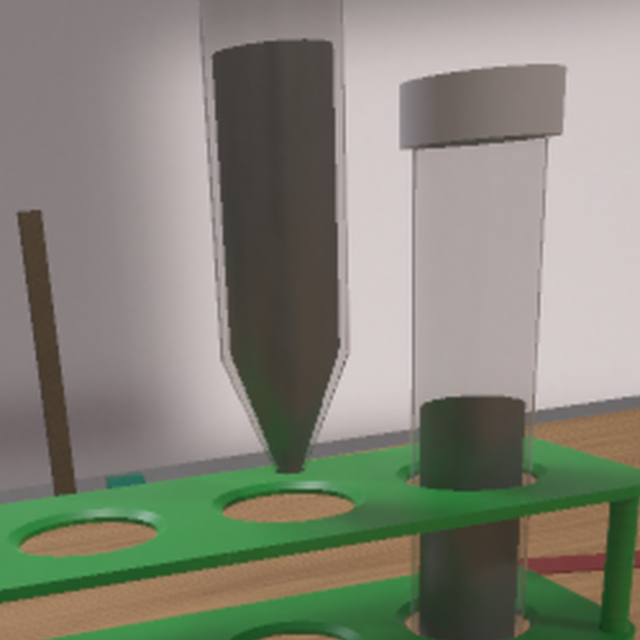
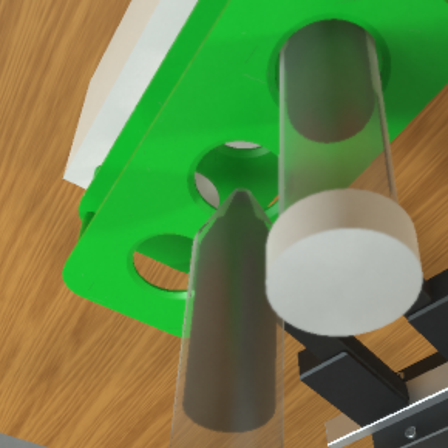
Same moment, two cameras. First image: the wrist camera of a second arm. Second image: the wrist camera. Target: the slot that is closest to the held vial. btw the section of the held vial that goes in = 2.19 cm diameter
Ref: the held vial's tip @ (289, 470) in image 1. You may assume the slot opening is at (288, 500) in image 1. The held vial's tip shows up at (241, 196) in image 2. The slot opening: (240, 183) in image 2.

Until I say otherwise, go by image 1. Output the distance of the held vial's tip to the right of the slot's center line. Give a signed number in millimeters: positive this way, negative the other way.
0.5
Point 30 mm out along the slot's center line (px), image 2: (236, 266)
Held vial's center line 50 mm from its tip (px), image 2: (232, 348)
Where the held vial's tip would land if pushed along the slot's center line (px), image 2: (242, 182)
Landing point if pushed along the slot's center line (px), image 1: (291, 500)
